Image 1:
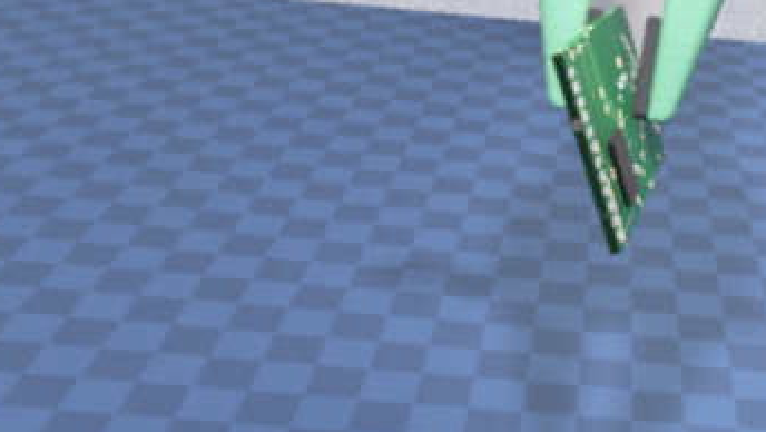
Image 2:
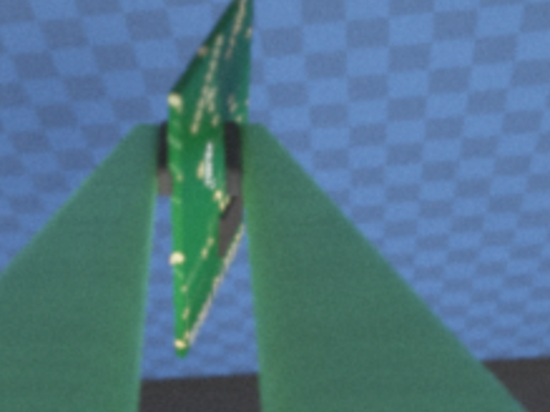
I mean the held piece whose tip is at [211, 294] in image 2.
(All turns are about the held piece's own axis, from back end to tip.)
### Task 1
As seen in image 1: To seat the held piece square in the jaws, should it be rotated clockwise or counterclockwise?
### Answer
clockwise
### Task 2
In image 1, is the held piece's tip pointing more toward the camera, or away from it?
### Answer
toward
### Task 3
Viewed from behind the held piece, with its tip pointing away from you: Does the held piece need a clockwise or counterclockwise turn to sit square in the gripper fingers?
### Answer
counterclockwise
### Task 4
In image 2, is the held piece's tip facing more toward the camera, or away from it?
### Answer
away
